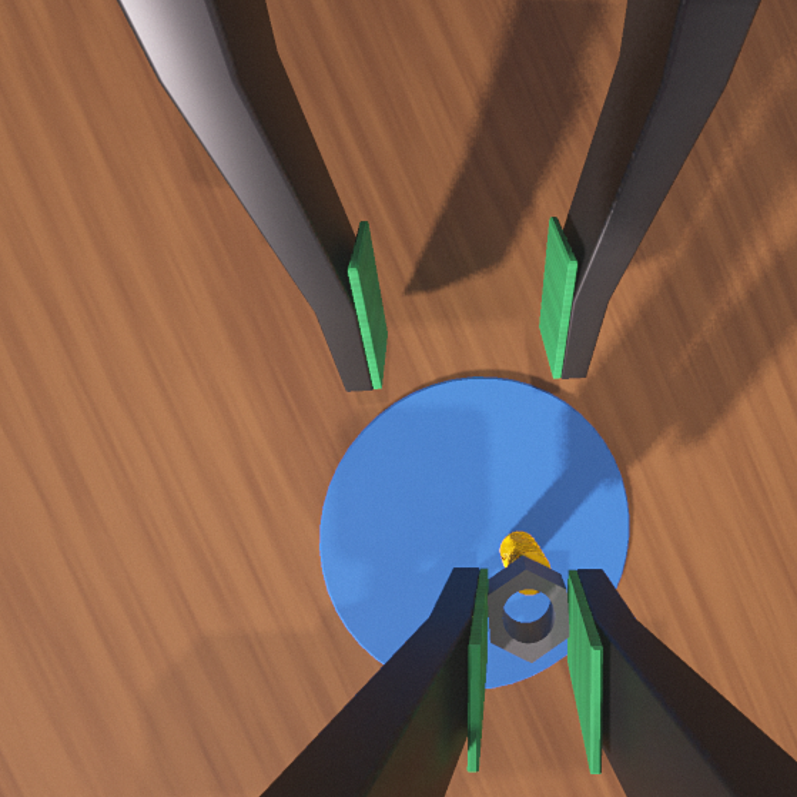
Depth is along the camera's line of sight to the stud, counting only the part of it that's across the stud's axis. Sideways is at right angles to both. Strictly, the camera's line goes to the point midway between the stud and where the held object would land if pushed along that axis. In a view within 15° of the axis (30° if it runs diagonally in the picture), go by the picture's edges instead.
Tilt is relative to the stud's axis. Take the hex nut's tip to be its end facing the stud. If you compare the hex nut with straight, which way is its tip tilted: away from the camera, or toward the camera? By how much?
Away from the camera, 4 degrees
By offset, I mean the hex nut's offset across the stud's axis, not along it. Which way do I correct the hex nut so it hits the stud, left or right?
right
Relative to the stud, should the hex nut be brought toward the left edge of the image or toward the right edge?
It should be brought toward the right edge.
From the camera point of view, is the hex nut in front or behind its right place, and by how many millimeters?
Behind, 3 mm
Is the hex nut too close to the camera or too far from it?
Too far
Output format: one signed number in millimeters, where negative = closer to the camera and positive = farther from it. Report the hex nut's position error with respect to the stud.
3
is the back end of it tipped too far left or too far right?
left
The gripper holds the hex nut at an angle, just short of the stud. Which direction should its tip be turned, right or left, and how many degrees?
Left, 6 degrees
